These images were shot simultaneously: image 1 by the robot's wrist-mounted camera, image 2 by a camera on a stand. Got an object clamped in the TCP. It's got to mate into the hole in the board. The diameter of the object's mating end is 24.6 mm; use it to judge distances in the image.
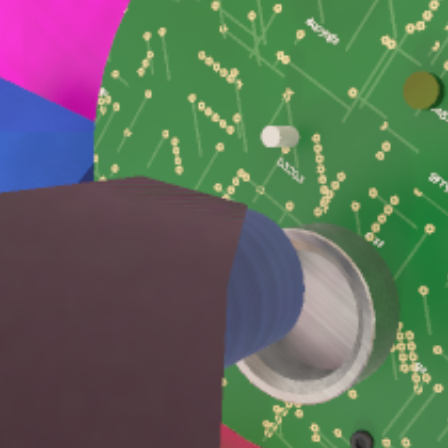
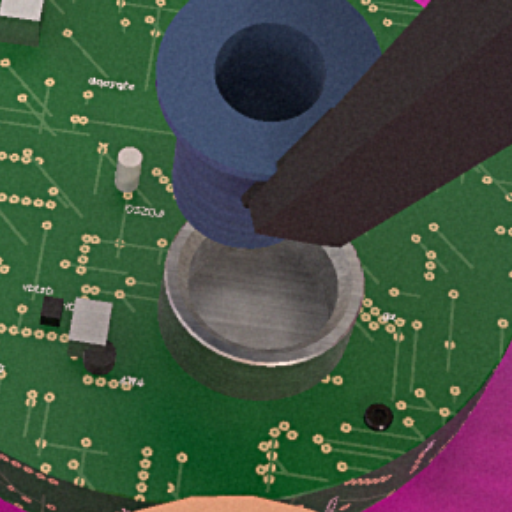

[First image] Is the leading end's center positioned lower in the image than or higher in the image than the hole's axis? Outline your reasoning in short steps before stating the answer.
Leading end at (245, 277), hole at (292, 317)
Gap along the axis ≈ 15.5 mm
Pushed straight in, it lands at (290, 265)
Its miss has a component of 49.8 px toward the top of the picture
Scale that way ≈ 5.24 px/mm
Offset = 49.8 / 5.24 = 9.5 mm
Answer: Higher
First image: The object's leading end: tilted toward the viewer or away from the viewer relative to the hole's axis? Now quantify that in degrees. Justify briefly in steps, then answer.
If it were straight, the object would be seen about 34° from end-on
It's seen about 41° from end-on
Its rear end leans 41 - 34 = 7° away from the viewer, so its leading end points toward the viewer
Answer: Toward, 7 deg
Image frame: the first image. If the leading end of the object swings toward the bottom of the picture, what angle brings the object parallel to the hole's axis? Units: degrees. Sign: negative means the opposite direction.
3
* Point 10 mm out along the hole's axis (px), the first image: (265, 327)
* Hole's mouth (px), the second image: (264, 276)
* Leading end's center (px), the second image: (246, 180)
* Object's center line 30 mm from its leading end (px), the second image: (267, 84)
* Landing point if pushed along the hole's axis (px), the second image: (234, 233)
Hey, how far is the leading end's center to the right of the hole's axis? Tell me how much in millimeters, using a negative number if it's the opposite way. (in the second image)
-6.9
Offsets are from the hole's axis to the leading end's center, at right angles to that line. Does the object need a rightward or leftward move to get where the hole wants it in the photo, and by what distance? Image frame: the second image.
Rightward, 6.9 mm
